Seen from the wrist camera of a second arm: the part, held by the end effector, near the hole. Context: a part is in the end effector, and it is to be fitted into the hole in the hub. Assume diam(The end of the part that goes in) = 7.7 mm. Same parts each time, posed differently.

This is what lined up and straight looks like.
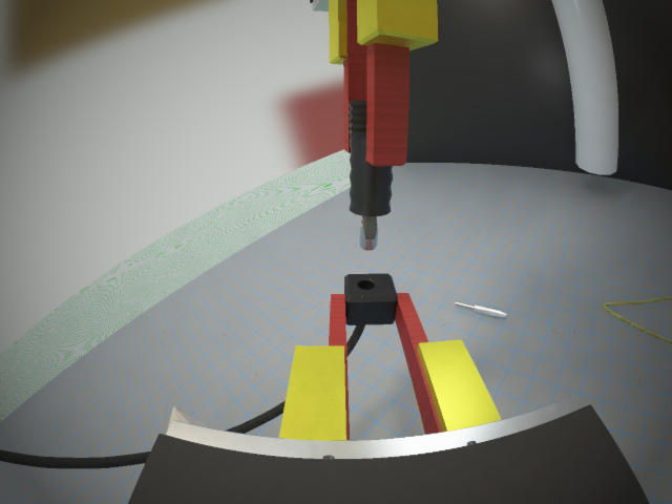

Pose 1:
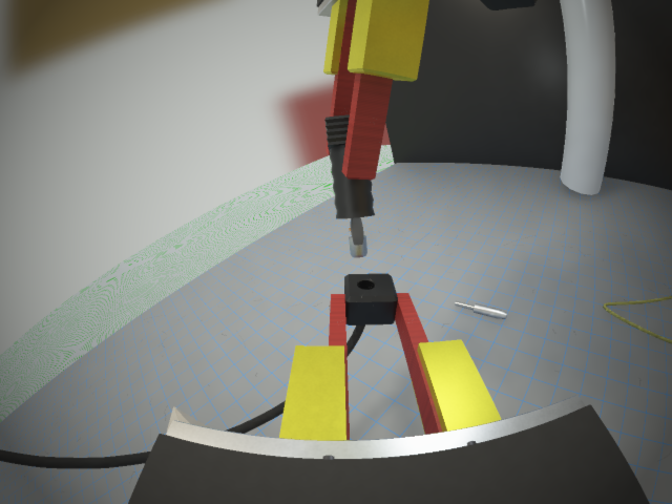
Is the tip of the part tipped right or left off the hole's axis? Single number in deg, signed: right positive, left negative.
7

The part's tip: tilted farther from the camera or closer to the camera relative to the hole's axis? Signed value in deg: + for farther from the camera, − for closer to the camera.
-18

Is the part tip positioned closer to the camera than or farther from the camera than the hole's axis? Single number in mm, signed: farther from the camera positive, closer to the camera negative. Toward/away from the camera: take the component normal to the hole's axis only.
0

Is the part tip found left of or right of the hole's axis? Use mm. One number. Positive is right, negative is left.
-4

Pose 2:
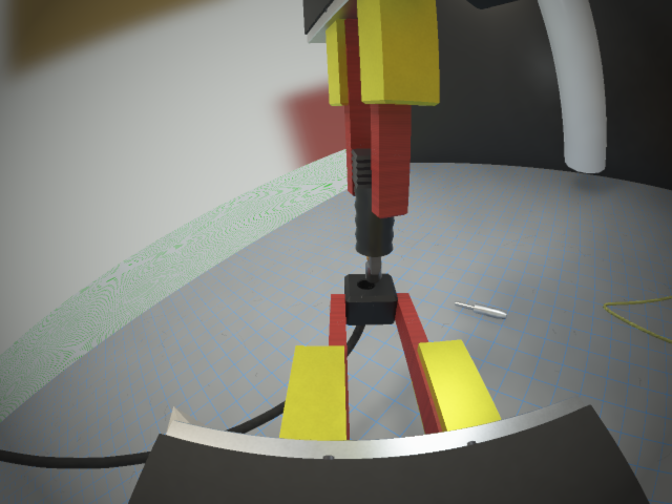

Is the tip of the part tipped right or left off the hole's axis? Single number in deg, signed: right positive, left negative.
2

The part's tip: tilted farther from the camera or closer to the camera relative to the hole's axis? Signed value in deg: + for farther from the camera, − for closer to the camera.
1

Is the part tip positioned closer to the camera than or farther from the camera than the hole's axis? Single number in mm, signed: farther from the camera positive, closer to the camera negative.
4

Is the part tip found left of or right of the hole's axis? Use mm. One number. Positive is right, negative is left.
3
